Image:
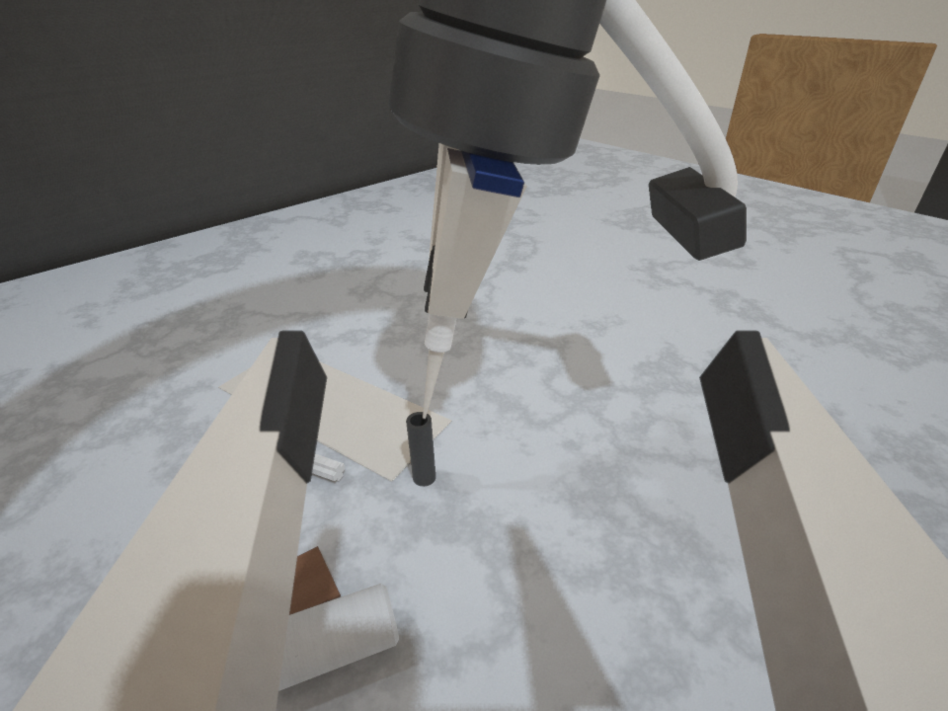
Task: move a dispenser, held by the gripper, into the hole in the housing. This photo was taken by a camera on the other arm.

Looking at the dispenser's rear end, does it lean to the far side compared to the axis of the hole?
Yes

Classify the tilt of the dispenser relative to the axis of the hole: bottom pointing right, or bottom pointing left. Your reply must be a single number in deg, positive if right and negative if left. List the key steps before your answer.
Bottom at (424,417)
50 mm back along its center line: (439,336)
If it were straight, that would be at (417,342)
The difference has a component of 22.5 px right
At about 2.0 px/mm, that's 22.5 / 2.0 = 11.2 mm
Its rear end leans asin(11.2 / 50) = 13° that way, so its bottom points left
Final answer: -13

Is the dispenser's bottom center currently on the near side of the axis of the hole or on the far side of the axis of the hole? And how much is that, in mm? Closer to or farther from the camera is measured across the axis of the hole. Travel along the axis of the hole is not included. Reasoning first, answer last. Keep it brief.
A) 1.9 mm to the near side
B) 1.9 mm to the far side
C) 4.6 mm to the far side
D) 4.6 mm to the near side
Bottom at (424,417), hole at (418,420)
Gap along the axis ≈ 3.4 mm
Pushed straight in, it lands at (424,421)
Its miss has a component of 2.3 px to the near side
Scale that way ≈ 1.22 px/mm
Offset = 2.3 / 1.22 = 1.9 mm
Final answer: A

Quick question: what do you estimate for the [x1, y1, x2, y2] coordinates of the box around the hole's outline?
[409, 414, 427, 426]

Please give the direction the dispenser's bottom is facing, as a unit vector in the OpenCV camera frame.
[-0.20, 0.87, 0.45]

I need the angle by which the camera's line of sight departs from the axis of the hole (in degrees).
48 deg

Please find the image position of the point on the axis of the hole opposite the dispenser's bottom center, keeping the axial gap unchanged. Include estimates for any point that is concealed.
(418,415)
